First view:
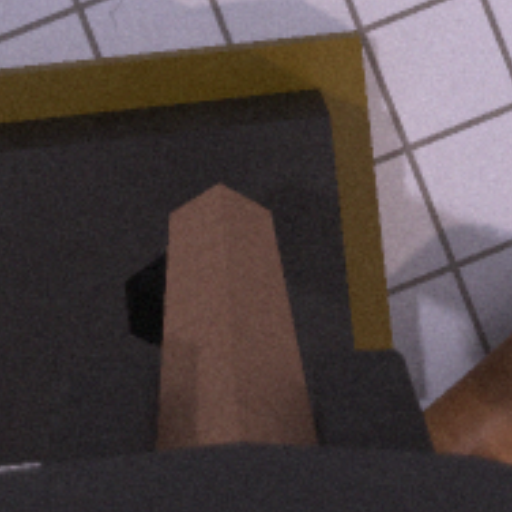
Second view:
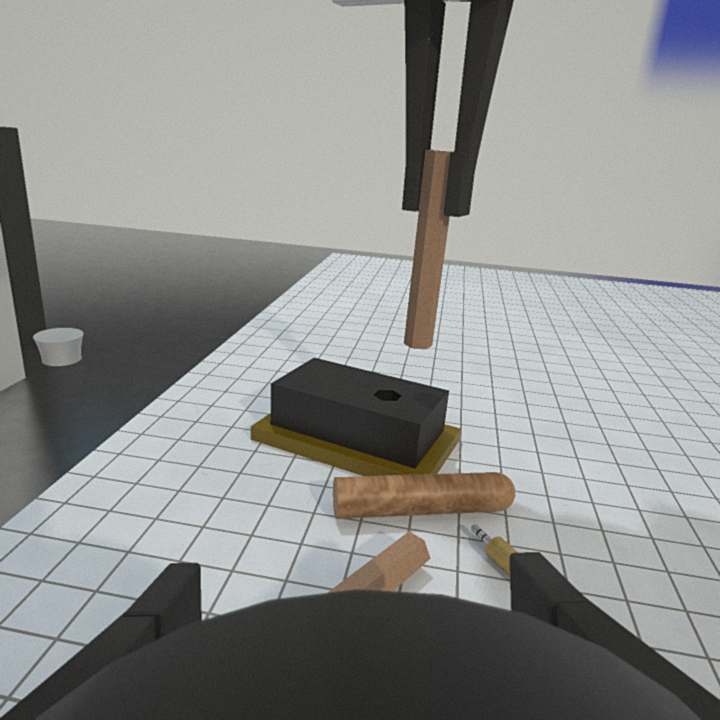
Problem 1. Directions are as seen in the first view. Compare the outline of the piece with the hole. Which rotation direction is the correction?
Counterclockwise

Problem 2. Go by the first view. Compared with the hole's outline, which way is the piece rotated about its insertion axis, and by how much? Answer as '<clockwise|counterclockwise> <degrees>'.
clockwise 5

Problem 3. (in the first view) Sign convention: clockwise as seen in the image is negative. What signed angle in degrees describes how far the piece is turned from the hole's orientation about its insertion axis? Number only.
-5

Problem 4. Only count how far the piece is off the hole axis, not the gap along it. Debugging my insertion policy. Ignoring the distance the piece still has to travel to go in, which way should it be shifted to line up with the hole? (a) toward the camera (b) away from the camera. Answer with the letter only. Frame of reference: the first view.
b

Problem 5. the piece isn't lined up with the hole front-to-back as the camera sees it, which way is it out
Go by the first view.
forward, toward the camera

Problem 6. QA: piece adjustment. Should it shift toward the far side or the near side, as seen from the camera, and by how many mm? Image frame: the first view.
Far side, 16.8 mm

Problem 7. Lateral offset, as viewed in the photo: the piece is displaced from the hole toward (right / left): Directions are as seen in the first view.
Right
